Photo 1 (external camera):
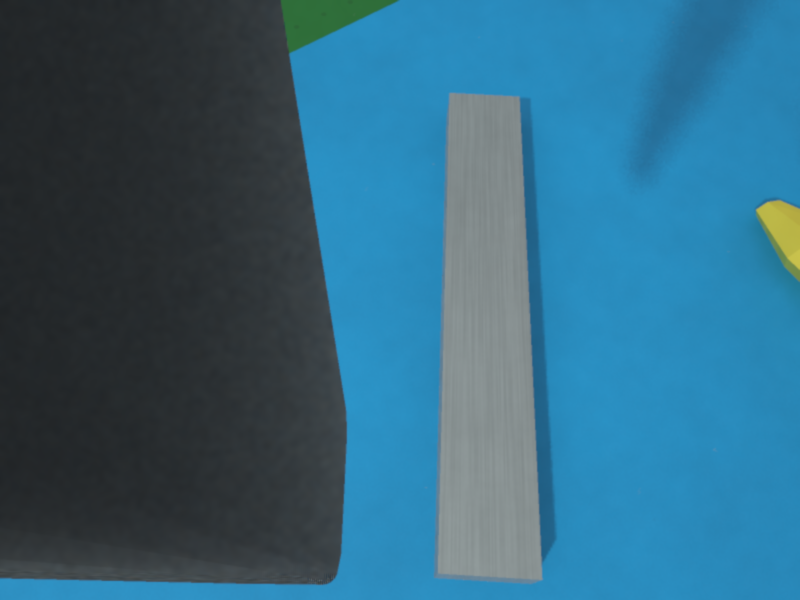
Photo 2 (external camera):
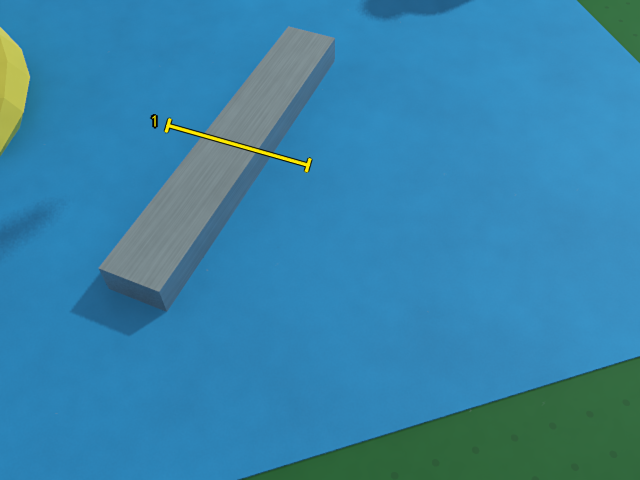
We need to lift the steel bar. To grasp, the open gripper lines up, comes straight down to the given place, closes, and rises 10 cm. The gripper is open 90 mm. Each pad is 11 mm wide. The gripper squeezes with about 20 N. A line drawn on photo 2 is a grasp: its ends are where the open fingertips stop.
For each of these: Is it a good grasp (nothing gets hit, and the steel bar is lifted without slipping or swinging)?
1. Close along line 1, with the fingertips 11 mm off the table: Yes
